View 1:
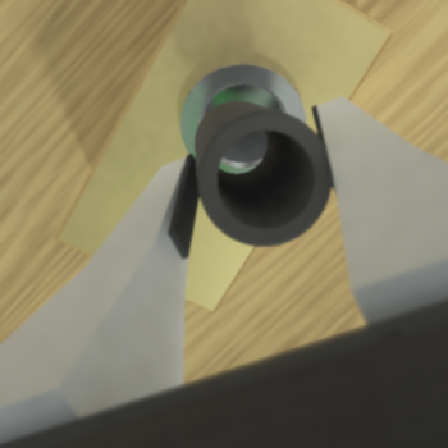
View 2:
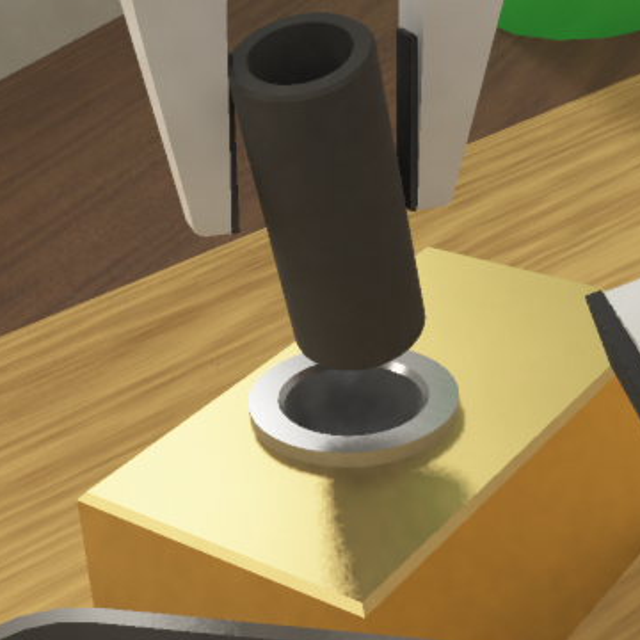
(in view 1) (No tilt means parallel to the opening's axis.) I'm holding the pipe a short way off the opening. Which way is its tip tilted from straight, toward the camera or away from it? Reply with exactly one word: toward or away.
away
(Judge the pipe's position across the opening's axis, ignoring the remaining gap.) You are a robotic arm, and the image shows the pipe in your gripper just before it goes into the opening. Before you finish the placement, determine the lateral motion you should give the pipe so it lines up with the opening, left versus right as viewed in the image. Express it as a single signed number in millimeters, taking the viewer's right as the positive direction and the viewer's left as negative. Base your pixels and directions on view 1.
+2 mm
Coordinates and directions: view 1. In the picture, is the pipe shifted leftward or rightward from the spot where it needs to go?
It's shifted leftward.
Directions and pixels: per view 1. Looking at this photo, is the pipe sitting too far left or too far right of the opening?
It's sitting too far left.
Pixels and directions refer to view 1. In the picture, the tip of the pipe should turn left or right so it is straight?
right
